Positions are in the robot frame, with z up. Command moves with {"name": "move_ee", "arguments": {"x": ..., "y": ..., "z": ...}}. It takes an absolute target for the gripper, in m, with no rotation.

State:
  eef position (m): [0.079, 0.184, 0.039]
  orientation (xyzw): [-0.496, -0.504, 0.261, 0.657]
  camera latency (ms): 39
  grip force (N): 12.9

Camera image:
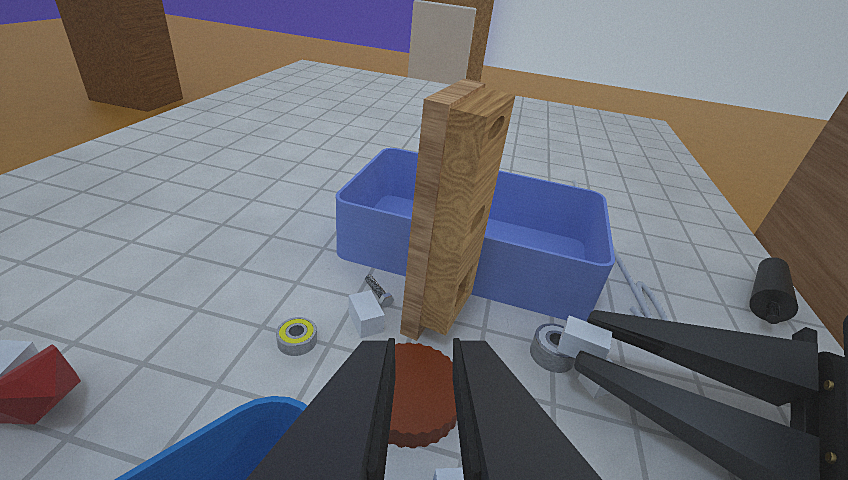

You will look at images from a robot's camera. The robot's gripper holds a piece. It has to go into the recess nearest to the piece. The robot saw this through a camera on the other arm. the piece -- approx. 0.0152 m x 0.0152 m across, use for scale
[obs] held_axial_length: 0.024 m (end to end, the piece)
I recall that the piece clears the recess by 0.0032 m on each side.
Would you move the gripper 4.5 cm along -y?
{"name": "move_ee", "arguments": {"x": 0.079, "y": 0.139, "z": 0.039}}
